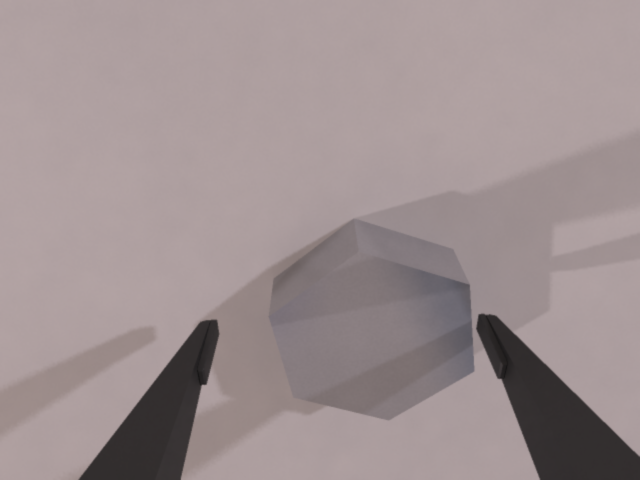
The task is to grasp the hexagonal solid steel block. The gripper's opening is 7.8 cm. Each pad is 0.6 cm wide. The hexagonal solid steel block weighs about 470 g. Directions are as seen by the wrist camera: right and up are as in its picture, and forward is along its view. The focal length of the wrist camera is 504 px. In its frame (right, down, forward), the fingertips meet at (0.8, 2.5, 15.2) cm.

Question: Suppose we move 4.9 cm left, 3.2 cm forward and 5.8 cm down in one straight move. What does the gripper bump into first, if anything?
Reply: The hexagonal solid steel block

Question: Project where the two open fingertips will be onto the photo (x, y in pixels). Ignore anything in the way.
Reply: (102, 469) and (315, 465)

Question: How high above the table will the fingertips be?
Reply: 1.8 cm

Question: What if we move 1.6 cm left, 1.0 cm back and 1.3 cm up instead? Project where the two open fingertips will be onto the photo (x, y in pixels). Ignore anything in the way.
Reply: (154, 284) and (429, 278)

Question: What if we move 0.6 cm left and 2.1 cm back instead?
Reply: (180, 340) and (480, 333)

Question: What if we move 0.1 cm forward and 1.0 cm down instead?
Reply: (219, 357) and (475, 352)
